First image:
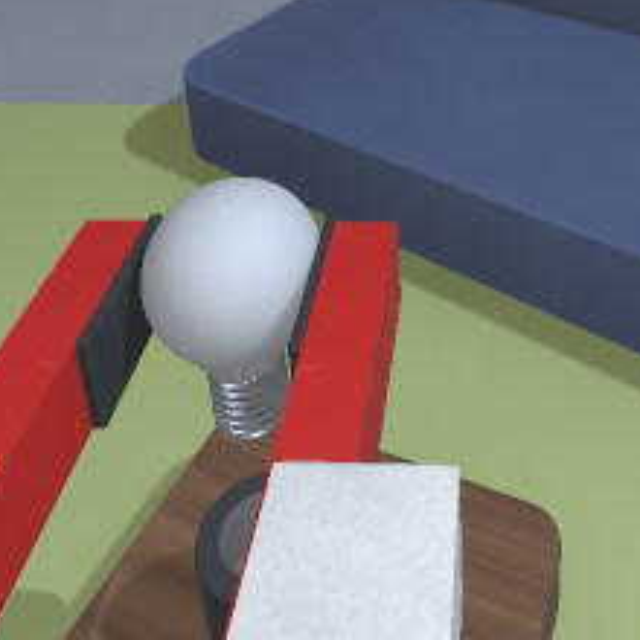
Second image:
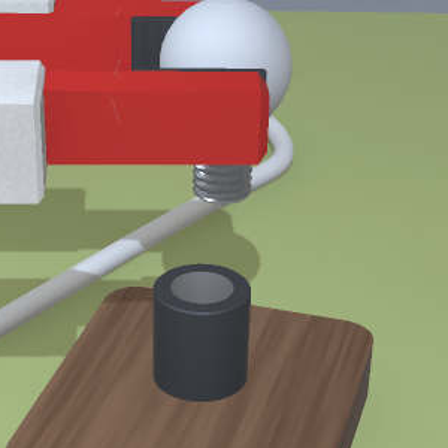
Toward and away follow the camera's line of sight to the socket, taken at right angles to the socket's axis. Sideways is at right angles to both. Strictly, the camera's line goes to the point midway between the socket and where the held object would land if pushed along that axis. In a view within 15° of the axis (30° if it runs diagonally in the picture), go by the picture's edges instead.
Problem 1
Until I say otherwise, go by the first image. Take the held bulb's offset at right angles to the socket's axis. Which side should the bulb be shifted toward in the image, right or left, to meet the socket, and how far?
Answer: Left, 1.3 mm

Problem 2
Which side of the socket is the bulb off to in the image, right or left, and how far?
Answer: Right, 1.3 mm

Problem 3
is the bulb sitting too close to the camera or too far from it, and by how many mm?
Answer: too far from the camera, 3.3 mm

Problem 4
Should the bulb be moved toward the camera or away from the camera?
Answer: toward the camera

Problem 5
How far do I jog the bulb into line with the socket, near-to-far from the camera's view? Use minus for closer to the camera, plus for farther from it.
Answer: -3.3 mm
